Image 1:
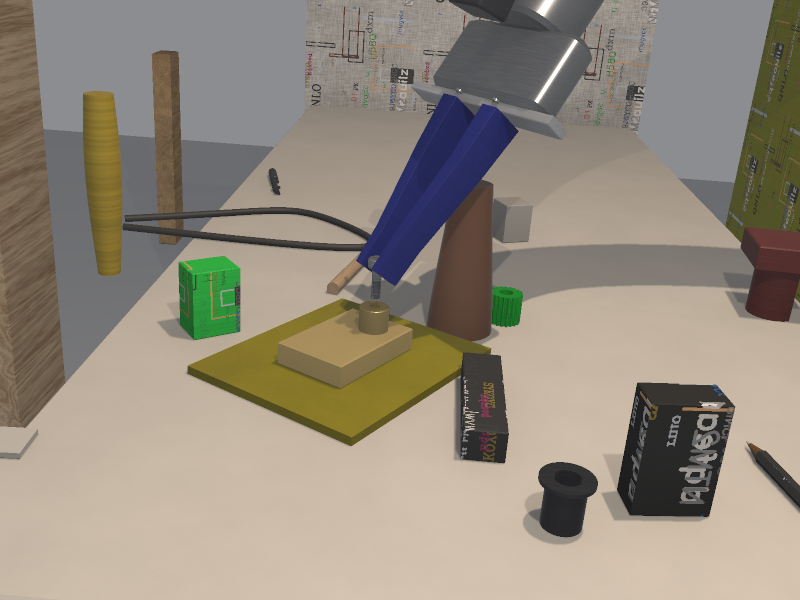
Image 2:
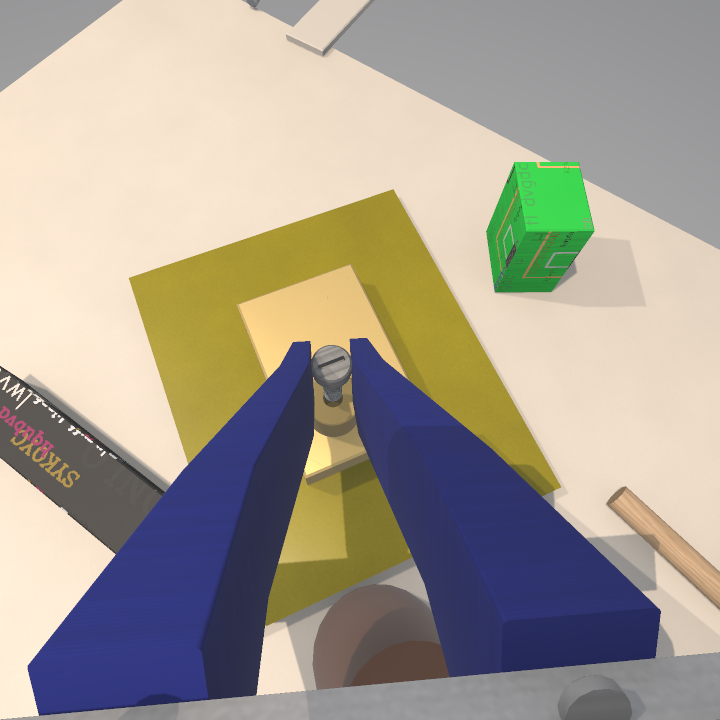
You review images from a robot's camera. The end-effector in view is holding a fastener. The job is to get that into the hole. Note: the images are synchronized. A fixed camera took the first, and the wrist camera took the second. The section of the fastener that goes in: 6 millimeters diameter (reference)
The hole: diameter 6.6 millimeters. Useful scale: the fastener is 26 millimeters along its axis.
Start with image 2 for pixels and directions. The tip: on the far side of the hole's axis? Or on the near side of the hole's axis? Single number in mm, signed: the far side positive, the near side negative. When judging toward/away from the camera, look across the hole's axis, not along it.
-0.3

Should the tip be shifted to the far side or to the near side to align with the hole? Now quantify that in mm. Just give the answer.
0.3 mm to the far side

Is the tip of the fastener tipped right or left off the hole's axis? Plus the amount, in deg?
0 degrees

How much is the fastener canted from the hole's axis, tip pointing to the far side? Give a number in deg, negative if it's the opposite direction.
0
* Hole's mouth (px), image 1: (374, 306)
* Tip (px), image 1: (375, 297)
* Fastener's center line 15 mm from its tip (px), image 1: (376, 275)
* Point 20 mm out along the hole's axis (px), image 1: (376, 275)
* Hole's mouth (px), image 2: (333, 397)
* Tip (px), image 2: (332, 393)
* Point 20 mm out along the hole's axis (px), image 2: (332, 376)
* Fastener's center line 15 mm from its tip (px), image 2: (332, 376)
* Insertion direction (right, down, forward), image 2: [-0.03, 0.38, 0.92]
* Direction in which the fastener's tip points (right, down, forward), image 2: [-0.03, 0.38, 0.92]
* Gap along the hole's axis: 5.5 mm
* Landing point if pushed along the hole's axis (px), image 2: (333, 398)
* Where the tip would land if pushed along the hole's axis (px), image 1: (374, 306)

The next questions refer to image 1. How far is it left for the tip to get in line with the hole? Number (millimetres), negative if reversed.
0.2
